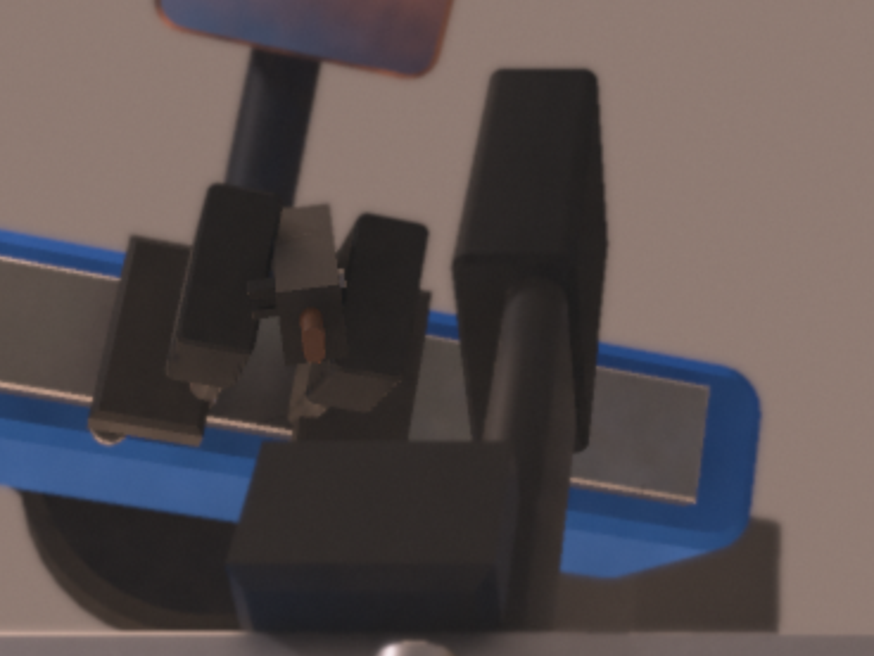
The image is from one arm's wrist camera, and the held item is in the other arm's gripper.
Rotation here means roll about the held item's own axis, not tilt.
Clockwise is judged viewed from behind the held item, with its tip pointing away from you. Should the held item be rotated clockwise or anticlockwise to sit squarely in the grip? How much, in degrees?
anticlockwise, 19°
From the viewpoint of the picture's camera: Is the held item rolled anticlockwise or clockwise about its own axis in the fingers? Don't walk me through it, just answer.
anticlockwise
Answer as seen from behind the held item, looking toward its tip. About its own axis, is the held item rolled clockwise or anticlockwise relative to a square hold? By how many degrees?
clockwise, 19°
